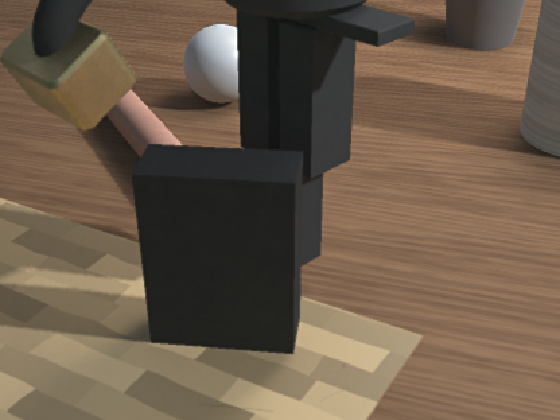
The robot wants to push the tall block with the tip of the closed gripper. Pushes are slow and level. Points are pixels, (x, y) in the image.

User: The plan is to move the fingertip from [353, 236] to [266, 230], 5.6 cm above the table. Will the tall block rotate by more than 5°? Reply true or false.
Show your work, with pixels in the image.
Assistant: In the image, it goes mostly left.
The center of mass is at [223, 251]. Projected to the push's height, it's at [221, 227].
The push's line passes through the center of mass.
Pushing left, through the center of mass, slides it with almost no turn.
Answer: false
